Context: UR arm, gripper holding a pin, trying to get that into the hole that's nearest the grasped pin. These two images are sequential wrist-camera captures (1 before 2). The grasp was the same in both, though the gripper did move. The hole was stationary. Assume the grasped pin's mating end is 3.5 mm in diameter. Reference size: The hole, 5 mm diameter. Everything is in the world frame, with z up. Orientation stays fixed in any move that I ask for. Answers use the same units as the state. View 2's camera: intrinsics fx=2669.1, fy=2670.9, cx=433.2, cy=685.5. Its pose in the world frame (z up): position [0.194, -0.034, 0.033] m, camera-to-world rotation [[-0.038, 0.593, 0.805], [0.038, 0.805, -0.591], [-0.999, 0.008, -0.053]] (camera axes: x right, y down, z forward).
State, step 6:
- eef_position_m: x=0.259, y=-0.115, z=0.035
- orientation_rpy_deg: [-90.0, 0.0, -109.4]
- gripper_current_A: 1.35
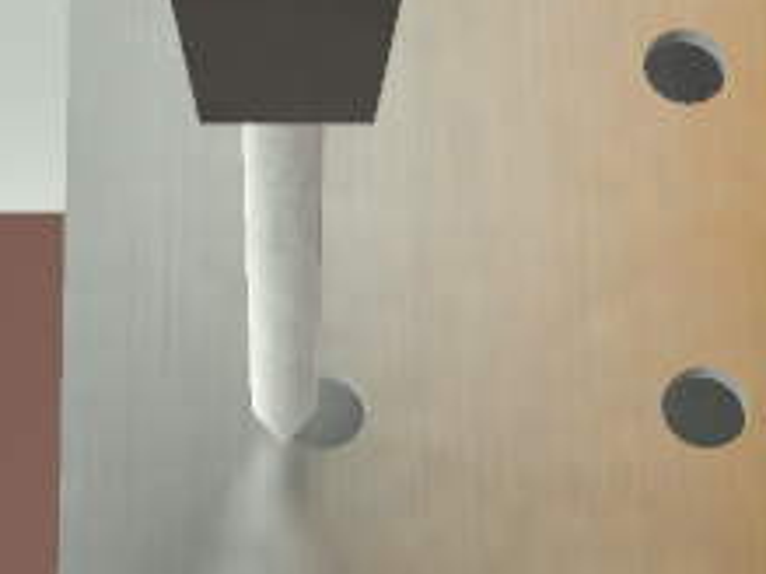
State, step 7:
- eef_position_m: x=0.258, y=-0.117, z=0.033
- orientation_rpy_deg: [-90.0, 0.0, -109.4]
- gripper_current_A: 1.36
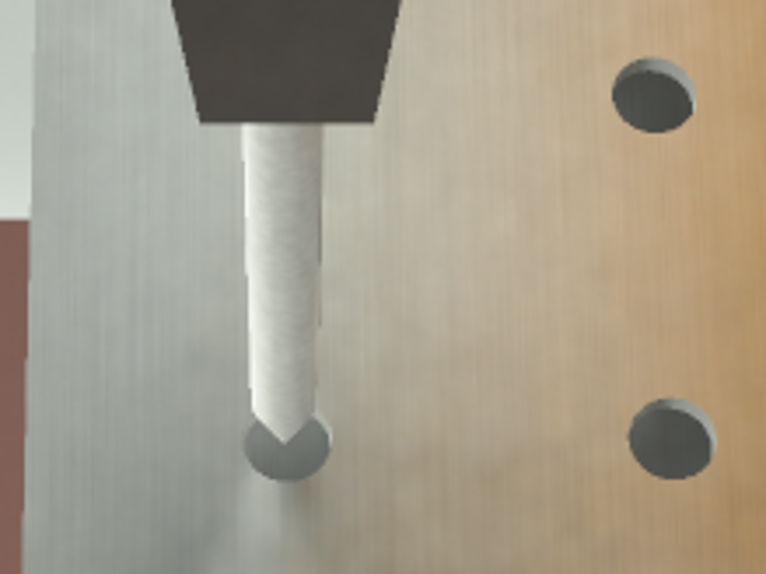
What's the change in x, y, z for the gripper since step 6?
x=-0.001, y=-0.002, z=-0.002

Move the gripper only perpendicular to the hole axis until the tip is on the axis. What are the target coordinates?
x=0.258, y=-0.117, z=0.033
